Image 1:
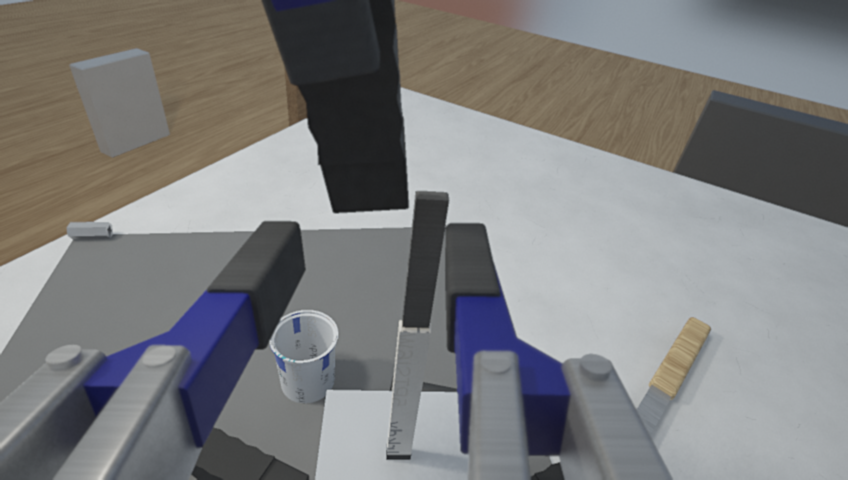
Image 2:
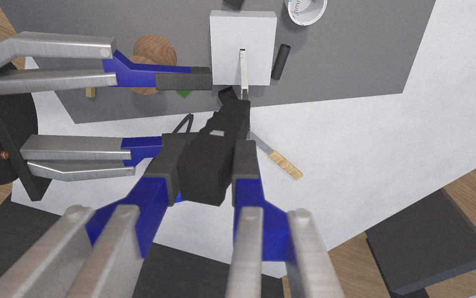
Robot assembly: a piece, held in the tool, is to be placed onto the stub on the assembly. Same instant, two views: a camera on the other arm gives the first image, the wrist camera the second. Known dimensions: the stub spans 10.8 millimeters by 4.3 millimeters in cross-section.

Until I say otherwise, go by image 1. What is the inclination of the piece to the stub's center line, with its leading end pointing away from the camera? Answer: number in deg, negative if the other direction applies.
15

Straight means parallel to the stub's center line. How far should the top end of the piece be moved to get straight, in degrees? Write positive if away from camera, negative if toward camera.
+15°

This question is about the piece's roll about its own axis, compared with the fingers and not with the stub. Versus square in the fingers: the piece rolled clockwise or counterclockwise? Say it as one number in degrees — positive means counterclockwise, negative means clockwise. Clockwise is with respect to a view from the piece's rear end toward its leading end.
-1

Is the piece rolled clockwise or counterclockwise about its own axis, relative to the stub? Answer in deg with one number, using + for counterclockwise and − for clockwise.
1

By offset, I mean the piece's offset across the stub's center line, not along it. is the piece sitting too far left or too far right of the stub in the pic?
too far left

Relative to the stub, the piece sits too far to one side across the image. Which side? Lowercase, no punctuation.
left

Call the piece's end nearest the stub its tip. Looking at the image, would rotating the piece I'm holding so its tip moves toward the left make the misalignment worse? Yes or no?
No

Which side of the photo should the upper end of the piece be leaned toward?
The right.

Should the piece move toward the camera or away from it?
away

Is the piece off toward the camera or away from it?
toward
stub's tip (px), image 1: (432, 192)
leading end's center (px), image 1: (371, 192)
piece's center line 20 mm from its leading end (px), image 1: (362, 140)
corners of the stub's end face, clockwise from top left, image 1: (418, 190), (445, 191), (446, 195), (419, 194)
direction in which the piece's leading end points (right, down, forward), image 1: [0.02, 0.60, 0.80]
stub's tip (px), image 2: (247, 134)
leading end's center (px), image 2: (238, 114)
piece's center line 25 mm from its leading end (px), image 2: (228, 132)
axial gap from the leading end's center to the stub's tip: 3.3 mm
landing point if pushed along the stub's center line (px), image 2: (238, 112)
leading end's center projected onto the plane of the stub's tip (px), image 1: (370, 201)

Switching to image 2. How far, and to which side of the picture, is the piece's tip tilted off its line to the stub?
14° to the right

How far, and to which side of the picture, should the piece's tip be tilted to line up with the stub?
14° to the left
